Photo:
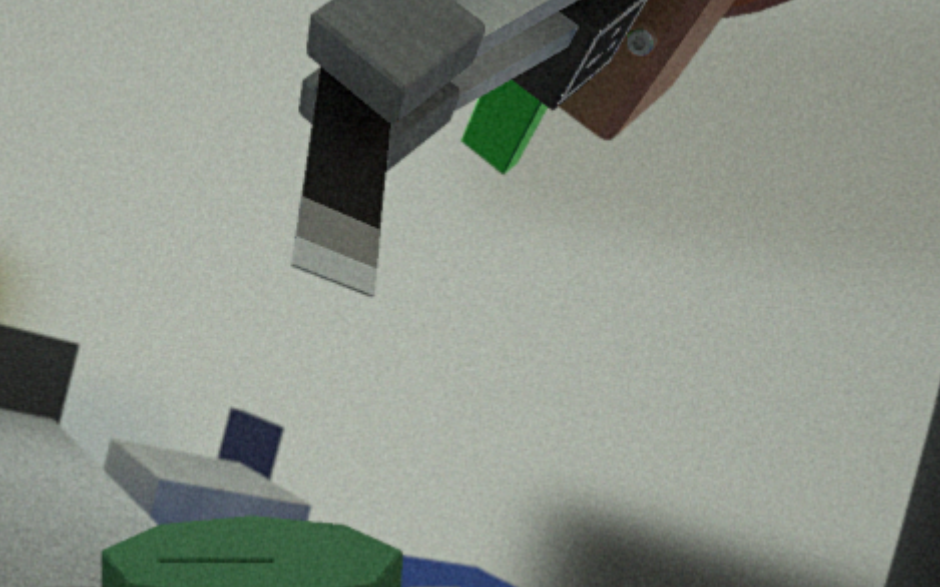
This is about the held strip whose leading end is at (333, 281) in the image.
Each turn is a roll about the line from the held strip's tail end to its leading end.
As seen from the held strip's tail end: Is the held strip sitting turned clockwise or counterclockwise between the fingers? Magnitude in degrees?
counterclockwise, 24°
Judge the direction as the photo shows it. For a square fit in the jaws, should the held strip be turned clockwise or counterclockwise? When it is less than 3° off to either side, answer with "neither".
counterclockwise
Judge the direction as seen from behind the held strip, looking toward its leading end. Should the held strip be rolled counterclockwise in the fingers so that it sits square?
no
